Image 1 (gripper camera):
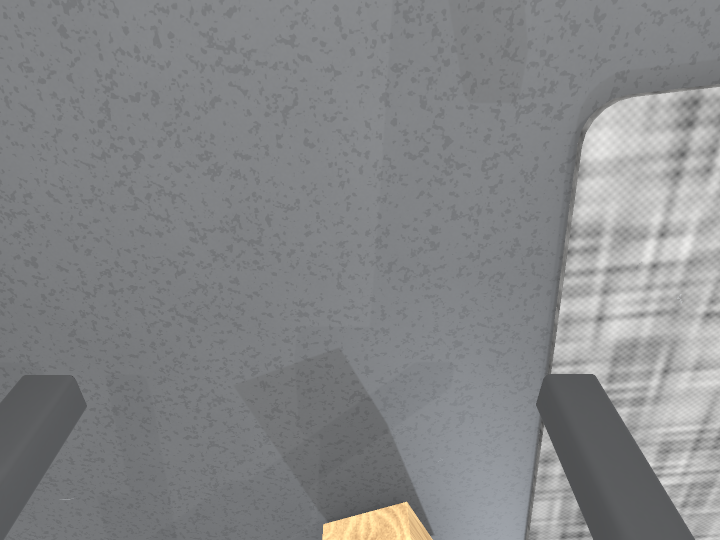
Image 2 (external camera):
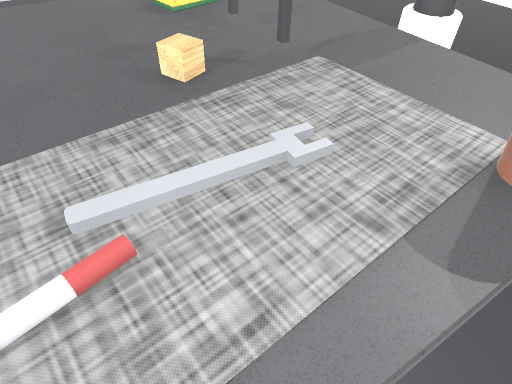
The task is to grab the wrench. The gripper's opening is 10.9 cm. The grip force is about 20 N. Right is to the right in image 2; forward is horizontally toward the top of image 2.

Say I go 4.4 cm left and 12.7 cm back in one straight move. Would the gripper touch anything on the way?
Yes
